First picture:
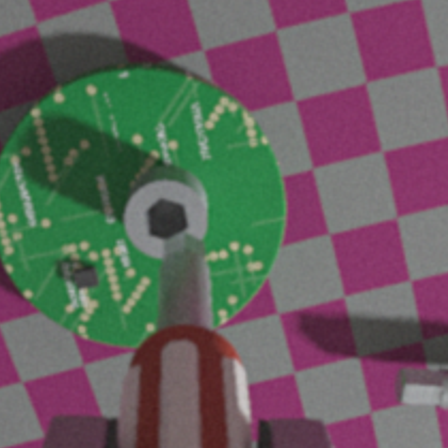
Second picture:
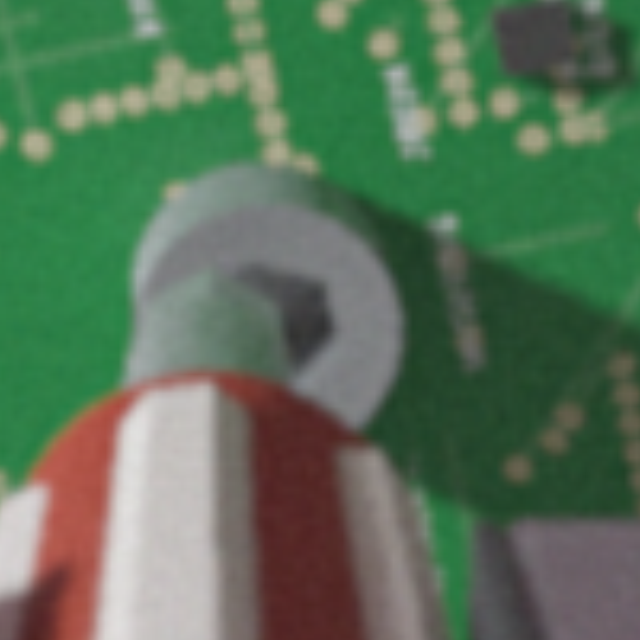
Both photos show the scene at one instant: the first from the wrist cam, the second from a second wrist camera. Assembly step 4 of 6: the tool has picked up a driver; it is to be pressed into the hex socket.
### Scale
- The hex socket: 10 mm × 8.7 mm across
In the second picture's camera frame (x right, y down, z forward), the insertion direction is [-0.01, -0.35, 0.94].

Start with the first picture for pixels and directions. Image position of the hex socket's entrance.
(166,220)

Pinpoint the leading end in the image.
(183,251)

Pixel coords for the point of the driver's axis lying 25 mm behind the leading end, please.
(184,308)

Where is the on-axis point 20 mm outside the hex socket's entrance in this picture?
(164,252)

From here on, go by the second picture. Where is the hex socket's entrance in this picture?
(266,334)

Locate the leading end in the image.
(210,342)

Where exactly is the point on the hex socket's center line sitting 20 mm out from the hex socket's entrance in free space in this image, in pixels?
(276,429)

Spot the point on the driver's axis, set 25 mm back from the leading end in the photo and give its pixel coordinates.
(210,443)

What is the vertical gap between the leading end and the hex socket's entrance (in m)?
0.0116

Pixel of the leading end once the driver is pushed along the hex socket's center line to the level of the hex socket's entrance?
(208,292)

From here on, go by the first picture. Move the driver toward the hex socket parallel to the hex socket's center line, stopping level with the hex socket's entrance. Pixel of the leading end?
(183,233)

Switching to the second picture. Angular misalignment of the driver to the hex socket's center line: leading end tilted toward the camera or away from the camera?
Away

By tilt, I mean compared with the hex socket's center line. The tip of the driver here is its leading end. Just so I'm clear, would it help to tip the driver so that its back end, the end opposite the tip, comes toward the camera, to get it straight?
No

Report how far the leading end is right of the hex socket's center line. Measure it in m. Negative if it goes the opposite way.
-0.0035

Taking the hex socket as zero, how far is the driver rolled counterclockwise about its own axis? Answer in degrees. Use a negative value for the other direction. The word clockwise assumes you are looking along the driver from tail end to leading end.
-13

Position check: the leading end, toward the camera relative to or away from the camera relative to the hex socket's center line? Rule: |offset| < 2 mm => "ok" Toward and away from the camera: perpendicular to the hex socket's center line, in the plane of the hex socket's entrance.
Toward

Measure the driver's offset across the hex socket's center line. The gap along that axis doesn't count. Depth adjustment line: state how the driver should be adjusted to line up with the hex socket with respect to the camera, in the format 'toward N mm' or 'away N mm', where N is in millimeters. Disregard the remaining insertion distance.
away 3.0 mm

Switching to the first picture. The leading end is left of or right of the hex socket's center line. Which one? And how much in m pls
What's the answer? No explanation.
0.0038 m right

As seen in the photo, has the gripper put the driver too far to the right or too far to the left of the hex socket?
It has put it too far to the right.
